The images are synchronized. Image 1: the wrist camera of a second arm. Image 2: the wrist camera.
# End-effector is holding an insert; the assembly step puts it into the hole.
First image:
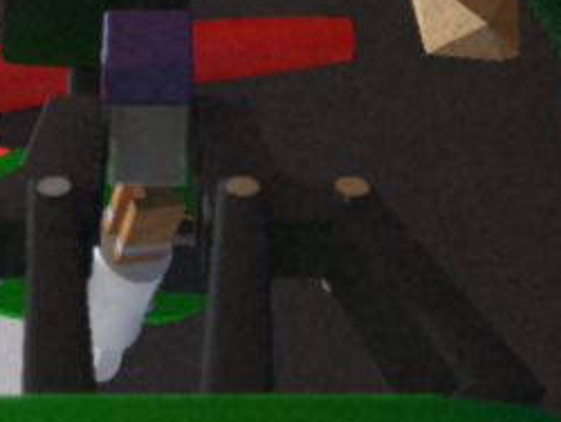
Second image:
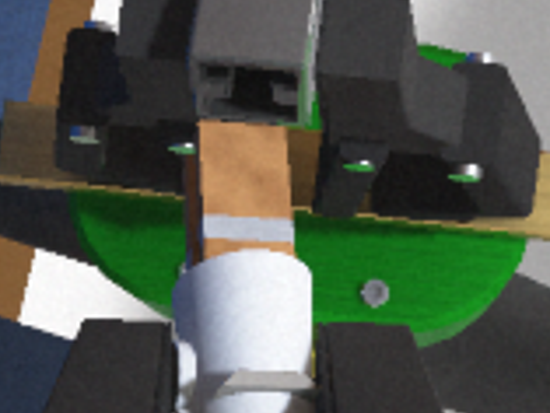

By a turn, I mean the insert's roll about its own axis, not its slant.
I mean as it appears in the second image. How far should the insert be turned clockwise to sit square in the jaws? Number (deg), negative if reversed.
-13
